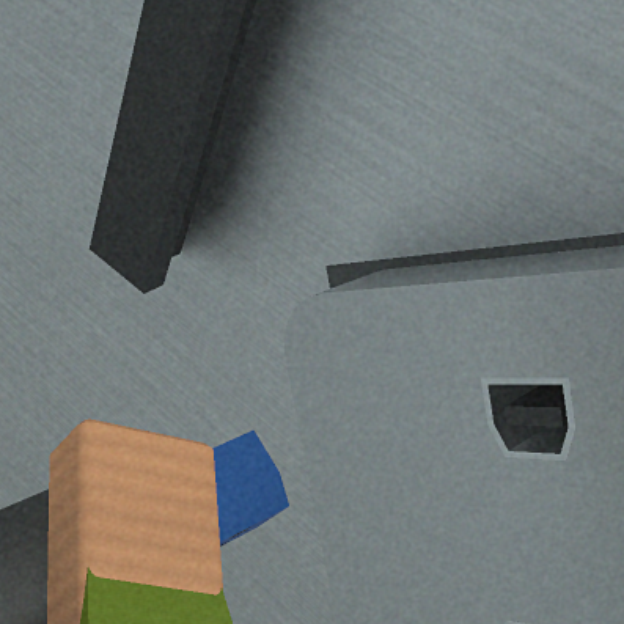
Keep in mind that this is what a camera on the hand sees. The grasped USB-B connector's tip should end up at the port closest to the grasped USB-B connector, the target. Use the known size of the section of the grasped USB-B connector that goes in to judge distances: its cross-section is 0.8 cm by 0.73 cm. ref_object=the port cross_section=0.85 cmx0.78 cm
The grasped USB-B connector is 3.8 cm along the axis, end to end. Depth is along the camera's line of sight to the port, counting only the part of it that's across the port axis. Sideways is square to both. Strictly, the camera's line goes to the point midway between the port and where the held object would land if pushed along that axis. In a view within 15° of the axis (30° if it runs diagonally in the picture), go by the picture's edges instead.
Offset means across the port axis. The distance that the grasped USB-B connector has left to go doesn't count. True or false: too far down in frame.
False
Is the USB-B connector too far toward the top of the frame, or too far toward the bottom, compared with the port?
Too far toward the top
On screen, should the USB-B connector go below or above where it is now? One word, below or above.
below
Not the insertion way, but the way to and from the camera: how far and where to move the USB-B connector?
2.4 mm closer to the camera
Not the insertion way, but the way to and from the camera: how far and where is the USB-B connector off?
2.4 mm too far from the camera
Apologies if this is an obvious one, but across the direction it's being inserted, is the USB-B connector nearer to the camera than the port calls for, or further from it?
further
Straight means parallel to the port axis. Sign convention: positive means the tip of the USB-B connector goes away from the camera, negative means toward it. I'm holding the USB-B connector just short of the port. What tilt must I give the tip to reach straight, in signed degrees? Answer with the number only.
3
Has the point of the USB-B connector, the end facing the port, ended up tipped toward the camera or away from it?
Toward the camera
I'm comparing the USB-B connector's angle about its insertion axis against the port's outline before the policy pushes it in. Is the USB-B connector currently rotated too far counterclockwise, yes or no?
Yes.
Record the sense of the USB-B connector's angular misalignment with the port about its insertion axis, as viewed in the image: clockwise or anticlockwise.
anticlockwise
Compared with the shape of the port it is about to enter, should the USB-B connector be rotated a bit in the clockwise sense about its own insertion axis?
Yes
